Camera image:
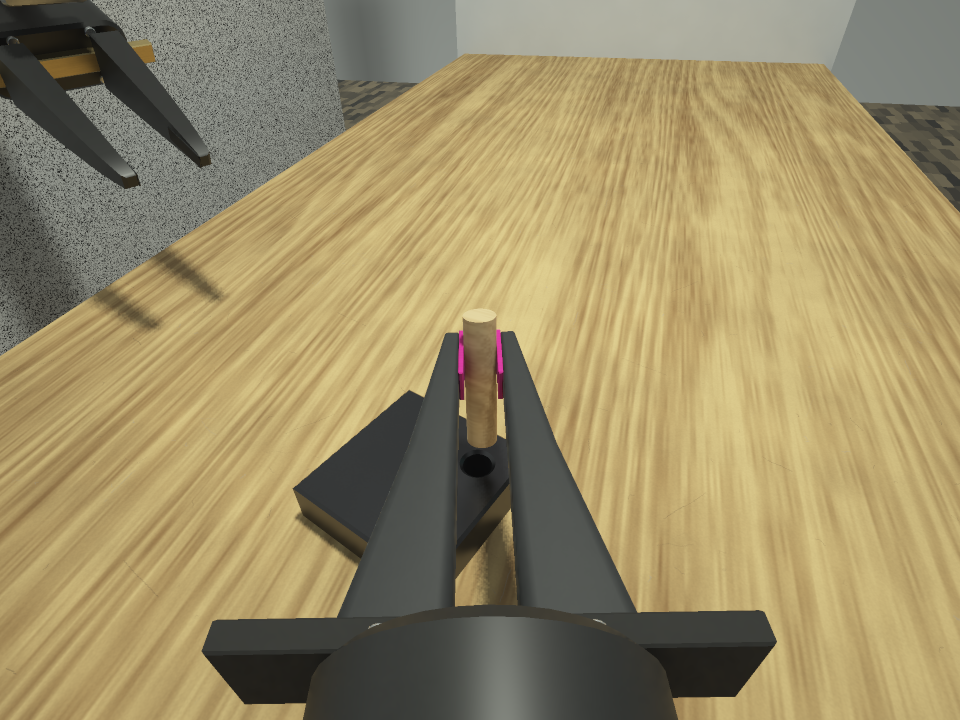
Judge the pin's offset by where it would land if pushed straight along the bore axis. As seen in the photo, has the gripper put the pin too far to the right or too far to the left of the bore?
It has put it too far to the right.
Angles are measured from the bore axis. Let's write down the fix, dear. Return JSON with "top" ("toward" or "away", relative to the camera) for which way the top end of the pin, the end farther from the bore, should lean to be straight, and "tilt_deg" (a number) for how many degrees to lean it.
{"top": "toward", "tilt_deg": 11}
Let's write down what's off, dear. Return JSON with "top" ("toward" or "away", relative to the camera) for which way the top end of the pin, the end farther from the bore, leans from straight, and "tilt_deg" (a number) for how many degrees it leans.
{"top": "away", "tilt_deg": 11}
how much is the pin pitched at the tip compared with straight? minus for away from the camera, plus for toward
+11°
